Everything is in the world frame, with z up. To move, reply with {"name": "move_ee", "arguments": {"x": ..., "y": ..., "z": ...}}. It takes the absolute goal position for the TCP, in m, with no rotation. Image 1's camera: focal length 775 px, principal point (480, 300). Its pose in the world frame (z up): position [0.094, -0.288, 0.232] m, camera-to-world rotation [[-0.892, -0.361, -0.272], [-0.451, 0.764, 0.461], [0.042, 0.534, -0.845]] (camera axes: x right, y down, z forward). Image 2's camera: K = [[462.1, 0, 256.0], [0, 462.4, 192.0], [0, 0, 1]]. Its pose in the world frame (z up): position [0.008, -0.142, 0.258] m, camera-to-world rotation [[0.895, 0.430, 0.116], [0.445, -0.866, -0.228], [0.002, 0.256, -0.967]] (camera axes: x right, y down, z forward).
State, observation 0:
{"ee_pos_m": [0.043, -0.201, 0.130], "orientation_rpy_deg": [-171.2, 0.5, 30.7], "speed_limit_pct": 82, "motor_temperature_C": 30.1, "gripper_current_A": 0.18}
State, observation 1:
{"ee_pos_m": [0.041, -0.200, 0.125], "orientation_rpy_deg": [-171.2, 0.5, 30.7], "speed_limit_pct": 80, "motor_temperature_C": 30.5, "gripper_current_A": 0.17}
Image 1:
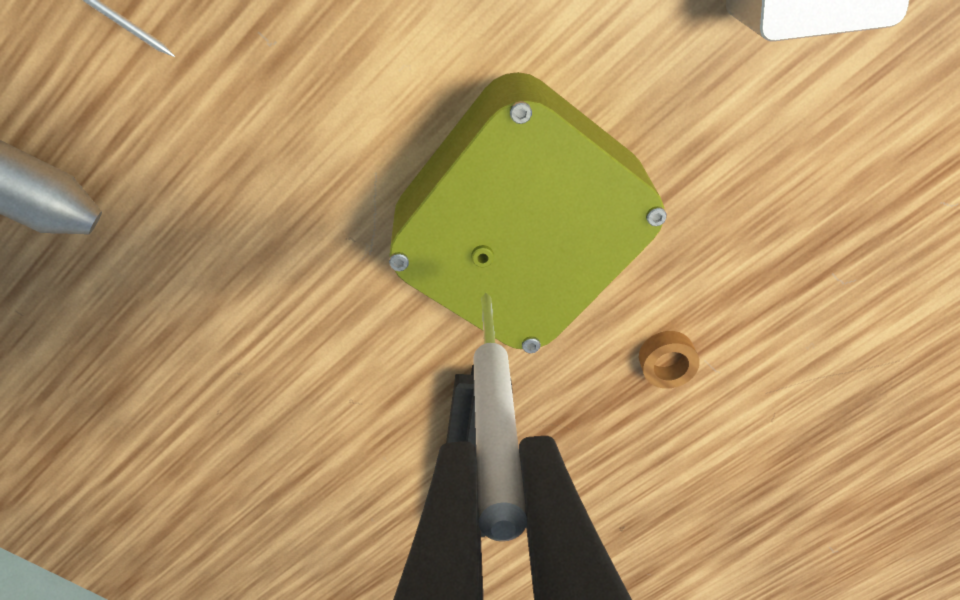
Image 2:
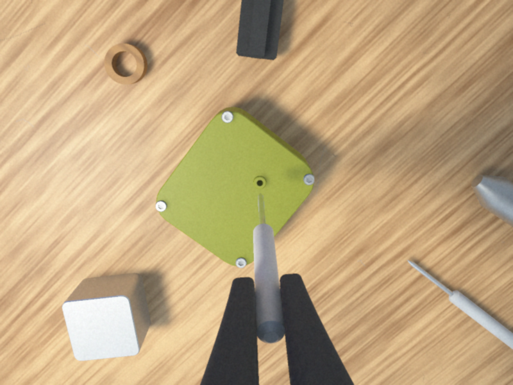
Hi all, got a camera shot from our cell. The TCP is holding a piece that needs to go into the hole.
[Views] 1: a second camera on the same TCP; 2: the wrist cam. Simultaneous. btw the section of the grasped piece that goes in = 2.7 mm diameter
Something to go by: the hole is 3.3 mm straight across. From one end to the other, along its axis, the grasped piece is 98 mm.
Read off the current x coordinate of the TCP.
0.041 m
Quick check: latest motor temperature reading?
30.5 C
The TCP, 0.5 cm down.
{"name": "move_ee", "arguments": {"x": 0.041, "y": -0.200, "z": 0.120}}
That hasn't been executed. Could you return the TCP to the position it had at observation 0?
{"name": "move_ee", "arguments": {"x": 0.043, "y": -0.201, "z": 0.130}}
